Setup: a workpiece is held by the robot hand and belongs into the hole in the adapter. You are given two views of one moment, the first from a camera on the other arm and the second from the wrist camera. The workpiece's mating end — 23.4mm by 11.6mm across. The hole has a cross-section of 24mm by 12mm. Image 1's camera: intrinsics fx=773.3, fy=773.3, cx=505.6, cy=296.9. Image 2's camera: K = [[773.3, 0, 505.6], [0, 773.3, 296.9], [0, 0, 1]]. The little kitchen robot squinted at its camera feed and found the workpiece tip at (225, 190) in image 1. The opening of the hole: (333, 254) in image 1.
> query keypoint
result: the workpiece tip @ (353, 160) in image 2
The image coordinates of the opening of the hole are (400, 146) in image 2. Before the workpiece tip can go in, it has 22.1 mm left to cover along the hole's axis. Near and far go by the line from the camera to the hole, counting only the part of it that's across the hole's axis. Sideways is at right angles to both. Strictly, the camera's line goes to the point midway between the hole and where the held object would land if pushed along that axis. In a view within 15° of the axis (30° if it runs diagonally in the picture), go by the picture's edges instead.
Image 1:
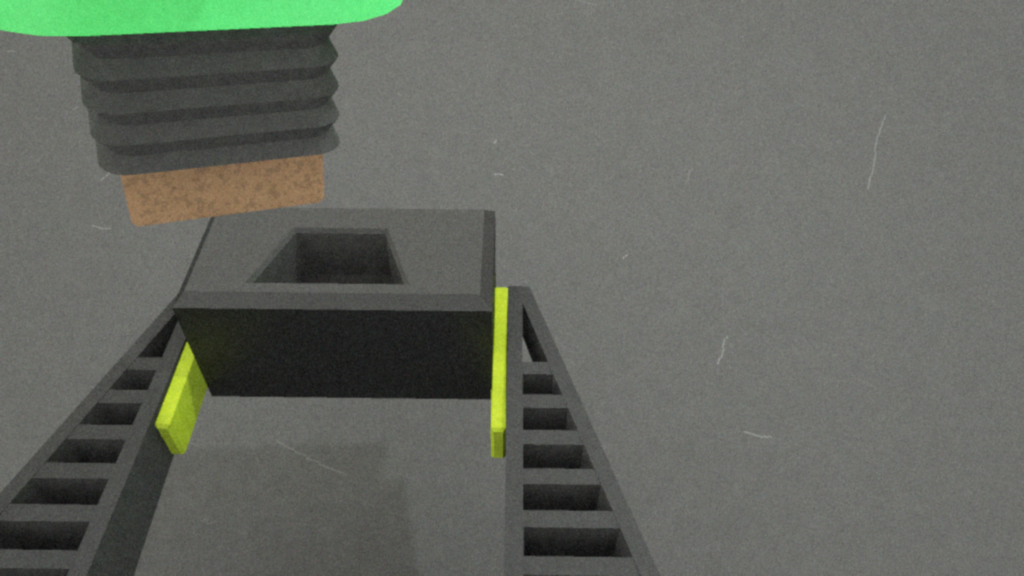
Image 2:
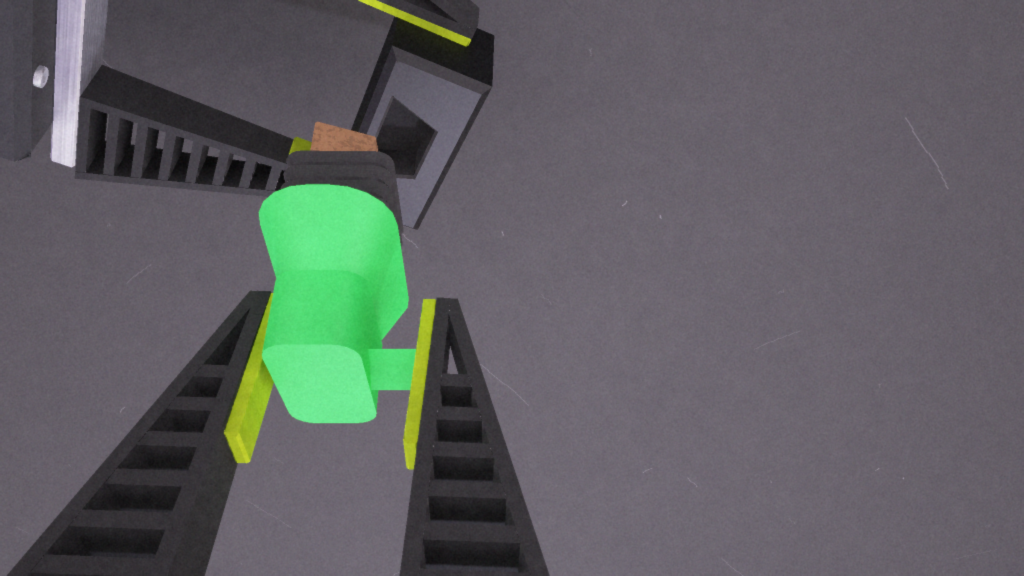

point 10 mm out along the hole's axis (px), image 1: (323, 207)
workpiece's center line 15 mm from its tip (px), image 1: (211, 85)
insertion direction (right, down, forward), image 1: [0.00, 0.69, 0.72]
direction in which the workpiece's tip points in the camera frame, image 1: [-0.12, 0.74, 0.66]
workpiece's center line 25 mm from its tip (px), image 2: (340, 255)
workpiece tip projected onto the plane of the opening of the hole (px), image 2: (366, 101)
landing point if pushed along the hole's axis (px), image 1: (263, 304)
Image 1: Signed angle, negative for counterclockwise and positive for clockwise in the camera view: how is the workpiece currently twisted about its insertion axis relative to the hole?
-24°
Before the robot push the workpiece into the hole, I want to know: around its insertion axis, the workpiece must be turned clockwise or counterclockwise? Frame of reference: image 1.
Clockwise
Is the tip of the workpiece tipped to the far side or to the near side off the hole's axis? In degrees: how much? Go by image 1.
2° to the near side
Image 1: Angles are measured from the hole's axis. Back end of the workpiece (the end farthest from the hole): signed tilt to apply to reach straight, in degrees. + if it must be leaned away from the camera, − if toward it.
-2°
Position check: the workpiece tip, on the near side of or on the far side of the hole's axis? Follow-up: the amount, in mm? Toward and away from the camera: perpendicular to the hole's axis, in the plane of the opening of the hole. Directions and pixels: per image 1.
7.4 mm to the near side
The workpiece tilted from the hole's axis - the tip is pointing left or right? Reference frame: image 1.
left
